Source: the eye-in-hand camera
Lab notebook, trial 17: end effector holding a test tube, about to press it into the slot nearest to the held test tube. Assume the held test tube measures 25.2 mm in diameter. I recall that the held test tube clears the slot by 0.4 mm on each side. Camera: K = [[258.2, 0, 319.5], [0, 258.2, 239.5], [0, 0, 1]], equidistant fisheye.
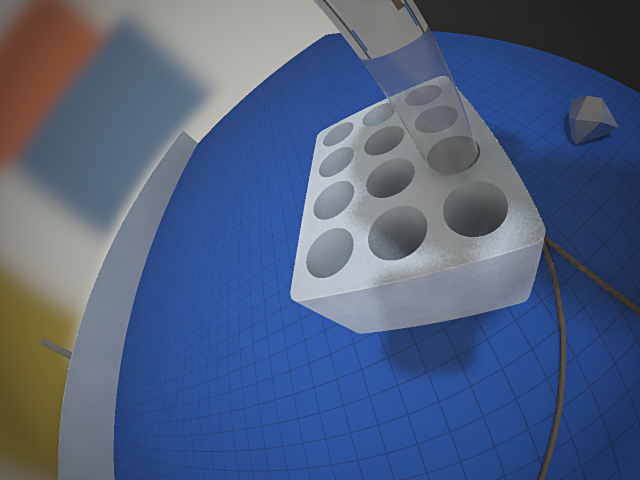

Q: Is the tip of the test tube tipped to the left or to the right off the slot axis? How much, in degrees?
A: 2 degrees right

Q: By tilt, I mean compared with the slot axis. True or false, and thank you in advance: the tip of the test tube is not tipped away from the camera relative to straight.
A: False

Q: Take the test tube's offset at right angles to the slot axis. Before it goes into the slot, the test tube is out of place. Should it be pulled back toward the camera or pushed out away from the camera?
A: Pushed out

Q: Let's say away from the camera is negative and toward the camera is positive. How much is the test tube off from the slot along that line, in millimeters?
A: +3 mm
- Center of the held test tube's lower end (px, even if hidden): (450, 155)
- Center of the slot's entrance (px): (453, 153)
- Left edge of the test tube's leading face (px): (428, 163)
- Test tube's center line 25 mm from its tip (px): (431, 111)
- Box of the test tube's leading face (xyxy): [427, 138, 475, 174]
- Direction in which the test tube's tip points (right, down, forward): [0.61, 0.46, 0.65]
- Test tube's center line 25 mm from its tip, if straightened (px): (433, 109)
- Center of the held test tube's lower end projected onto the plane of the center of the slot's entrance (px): (452, 158)
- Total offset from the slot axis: 4 mm
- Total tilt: 3 degrees
